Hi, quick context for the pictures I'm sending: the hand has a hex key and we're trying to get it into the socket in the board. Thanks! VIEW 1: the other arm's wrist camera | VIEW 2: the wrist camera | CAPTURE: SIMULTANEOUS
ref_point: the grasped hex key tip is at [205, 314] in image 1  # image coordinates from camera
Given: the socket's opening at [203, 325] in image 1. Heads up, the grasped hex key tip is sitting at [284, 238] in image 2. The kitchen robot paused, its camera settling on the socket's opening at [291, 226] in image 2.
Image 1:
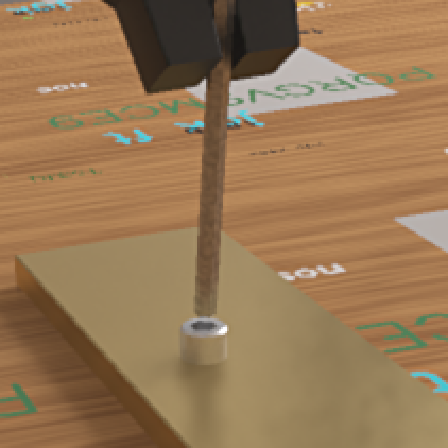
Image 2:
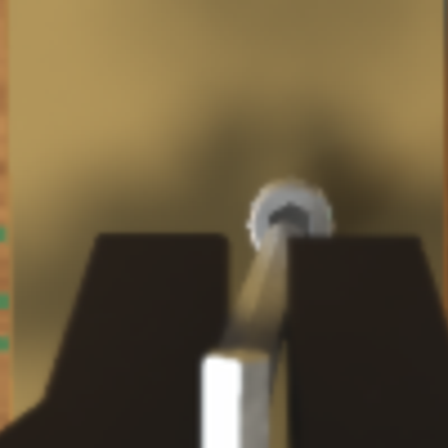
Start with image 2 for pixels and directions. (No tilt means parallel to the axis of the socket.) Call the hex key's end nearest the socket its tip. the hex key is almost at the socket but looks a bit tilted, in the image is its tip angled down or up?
its tip is angled down.
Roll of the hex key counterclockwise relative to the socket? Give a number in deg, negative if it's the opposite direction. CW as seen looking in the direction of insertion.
0
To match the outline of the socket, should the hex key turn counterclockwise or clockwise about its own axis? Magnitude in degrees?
0 degrees
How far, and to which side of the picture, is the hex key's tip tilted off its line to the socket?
2° to the right
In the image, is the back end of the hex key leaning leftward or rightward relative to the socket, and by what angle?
Leftward, 2°
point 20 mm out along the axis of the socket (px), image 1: [204, 209]
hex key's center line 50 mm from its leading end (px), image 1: [222, 7]
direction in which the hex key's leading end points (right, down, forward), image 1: [0.04, 0.88, 0.48]
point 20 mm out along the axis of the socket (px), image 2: [291, 264]
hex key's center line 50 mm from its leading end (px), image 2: [254, 339]
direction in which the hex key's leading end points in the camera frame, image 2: [0.08, -0.01, 1.00]
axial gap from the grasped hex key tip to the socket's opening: 1.6 mm
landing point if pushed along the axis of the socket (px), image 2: [284, 235]
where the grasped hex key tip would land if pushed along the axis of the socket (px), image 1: [204, 323]
